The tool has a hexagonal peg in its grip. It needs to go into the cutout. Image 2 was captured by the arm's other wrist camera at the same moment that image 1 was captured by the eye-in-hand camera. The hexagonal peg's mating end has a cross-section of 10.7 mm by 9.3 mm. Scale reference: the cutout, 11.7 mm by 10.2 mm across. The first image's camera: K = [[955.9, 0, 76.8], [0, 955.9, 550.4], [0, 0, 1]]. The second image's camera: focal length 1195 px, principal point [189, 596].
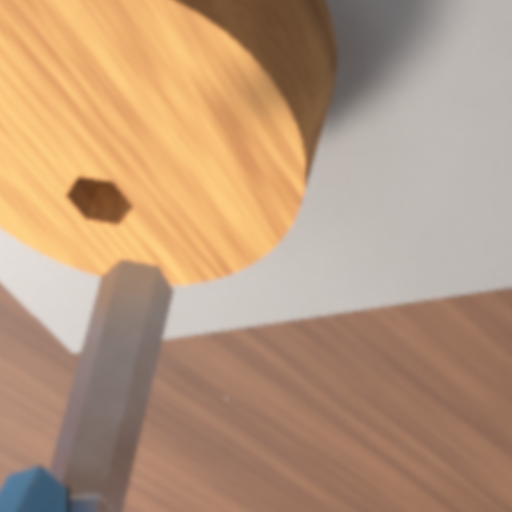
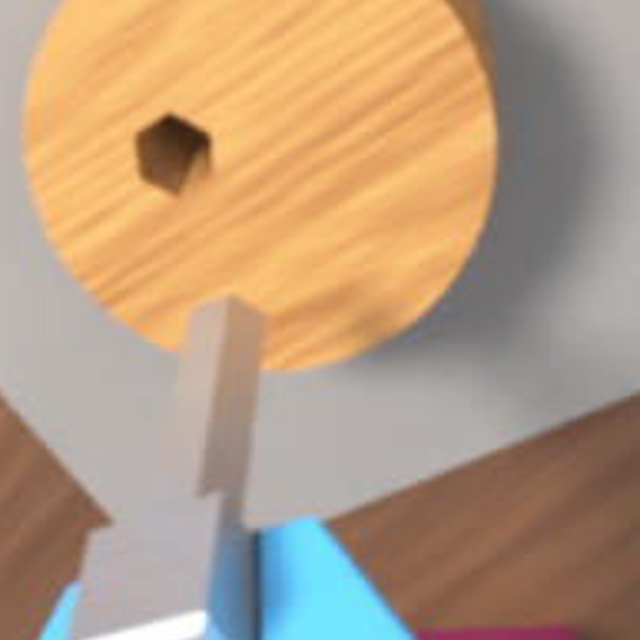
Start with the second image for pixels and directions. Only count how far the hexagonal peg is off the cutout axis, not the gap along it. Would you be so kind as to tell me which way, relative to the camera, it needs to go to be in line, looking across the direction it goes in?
Toward the camera
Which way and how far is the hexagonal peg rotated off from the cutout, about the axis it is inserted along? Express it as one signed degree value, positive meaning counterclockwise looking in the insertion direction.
-8°
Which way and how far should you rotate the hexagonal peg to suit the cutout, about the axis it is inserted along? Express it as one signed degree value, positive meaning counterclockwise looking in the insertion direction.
+8°
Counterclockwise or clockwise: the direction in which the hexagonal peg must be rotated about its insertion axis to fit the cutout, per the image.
counterclockwise
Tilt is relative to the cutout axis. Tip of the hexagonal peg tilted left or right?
Left
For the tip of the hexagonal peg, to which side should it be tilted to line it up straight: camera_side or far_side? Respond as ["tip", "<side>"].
["tip", "far_side"]
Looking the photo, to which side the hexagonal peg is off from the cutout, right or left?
Right
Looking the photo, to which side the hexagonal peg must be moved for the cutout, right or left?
Left
